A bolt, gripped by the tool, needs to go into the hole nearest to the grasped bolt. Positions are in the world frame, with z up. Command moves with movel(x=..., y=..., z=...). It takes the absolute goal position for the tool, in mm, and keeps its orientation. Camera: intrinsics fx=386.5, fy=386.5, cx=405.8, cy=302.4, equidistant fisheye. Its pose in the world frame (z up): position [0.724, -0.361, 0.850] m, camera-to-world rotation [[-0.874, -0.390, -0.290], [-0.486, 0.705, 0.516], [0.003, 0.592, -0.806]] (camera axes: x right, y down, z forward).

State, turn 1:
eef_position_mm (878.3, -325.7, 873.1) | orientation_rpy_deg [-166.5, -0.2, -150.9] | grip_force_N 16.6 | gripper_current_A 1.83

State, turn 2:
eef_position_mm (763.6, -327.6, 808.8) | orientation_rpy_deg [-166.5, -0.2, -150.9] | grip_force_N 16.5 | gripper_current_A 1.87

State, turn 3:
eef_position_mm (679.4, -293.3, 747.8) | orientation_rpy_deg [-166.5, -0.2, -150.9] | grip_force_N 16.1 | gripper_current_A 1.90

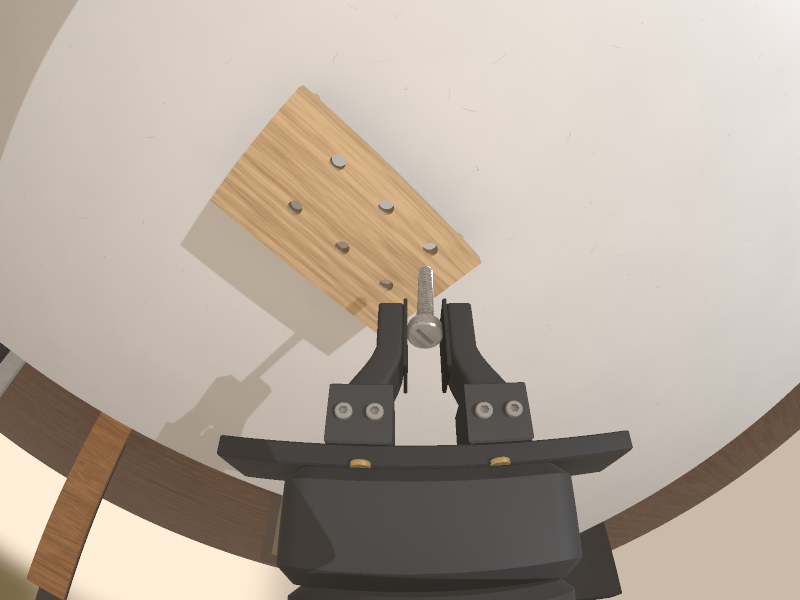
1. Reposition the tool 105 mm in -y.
movel(x=679.4, y=-398.3, z=747.8)

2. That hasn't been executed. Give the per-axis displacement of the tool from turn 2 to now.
(-84.2, 34.3, -61.0)
